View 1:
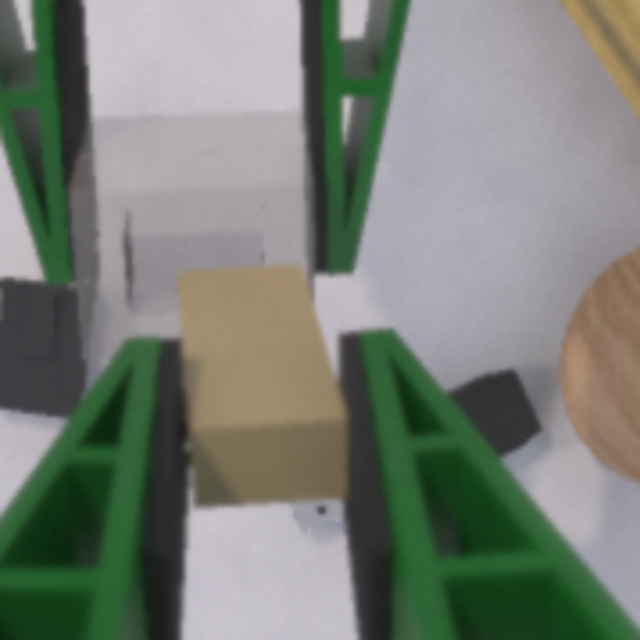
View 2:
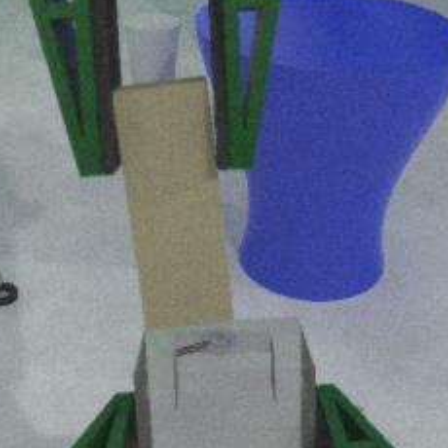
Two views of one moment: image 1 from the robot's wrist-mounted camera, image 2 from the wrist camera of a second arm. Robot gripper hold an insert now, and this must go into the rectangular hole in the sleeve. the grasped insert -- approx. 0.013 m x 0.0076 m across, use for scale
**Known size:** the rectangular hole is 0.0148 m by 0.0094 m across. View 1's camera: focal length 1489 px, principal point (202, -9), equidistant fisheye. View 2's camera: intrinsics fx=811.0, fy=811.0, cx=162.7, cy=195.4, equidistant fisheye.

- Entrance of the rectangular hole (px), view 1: (194, 276)
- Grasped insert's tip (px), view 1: (240, 301)
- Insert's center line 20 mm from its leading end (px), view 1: (255, 385)
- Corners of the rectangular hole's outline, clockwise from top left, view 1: (122, 237), (263, 233), (265, 313), (128, 317)
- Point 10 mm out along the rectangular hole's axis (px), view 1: (192, 318)
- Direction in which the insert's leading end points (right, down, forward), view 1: [-0.05, -0.19, 0.98]
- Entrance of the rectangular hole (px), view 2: (223, 341)
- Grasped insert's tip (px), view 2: (190, 315)
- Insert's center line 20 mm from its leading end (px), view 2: (173, 187)
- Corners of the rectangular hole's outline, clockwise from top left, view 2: (175, 332), (270, 328), (274, 351), (172, 355)
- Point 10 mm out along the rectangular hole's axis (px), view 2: (220, 278)
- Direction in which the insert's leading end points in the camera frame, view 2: [0.13, 0.96, 0.23]
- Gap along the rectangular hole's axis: 0.0039 m
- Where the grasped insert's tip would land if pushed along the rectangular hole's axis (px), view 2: (191, 339)
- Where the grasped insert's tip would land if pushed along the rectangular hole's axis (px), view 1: (240, 285)

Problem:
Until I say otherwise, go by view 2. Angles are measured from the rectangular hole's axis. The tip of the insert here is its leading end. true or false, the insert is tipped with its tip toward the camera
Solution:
false

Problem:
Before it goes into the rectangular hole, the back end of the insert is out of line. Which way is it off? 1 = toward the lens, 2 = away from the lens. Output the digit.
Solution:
1

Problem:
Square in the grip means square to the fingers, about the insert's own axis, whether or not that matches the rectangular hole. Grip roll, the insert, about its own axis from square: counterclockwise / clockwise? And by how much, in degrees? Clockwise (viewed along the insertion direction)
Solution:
0°

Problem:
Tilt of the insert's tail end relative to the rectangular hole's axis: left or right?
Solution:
Left

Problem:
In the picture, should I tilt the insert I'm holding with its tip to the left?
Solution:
Yes

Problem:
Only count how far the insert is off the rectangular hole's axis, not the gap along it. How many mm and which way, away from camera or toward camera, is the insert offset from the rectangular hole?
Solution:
1.4 mm away from the camera.

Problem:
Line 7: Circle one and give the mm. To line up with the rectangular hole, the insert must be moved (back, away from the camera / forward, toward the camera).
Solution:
Forward, toward the camera, 1.4 mm

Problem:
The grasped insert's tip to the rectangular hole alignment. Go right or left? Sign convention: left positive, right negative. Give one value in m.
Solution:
-0.0048

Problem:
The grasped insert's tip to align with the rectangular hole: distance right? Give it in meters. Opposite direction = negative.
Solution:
0.0048
